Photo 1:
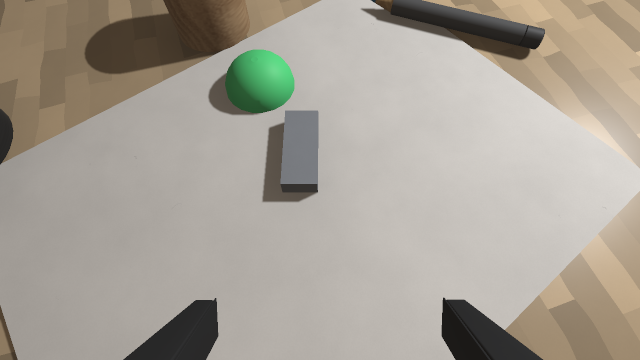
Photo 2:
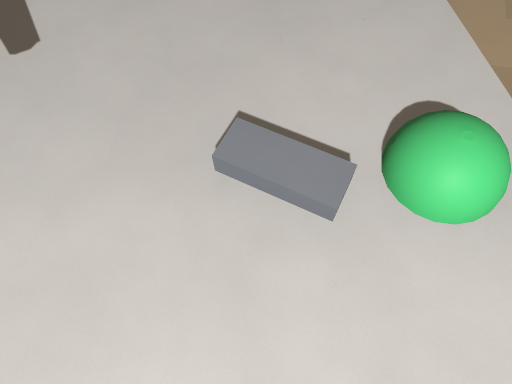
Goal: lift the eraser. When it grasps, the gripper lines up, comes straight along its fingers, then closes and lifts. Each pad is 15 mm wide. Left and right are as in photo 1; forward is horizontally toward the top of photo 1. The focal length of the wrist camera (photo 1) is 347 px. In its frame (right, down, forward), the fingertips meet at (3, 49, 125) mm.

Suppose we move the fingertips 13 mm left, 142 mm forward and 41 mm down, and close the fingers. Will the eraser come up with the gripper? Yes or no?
No

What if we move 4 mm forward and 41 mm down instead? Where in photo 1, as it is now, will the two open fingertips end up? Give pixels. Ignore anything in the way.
(242, 317) and (414, 316)

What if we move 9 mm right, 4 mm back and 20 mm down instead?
(250, 332) and (449, 332)

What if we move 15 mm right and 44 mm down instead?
(273, 327) and (445, 327)

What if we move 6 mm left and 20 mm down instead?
(216, 322) and (413, 322)

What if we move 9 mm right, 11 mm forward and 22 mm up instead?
(231, 272) and (484, 271)

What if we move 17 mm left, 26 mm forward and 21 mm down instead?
(199, 261) and (379, 260)

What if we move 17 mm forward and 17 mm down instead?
(233, 278) and (423, 277)
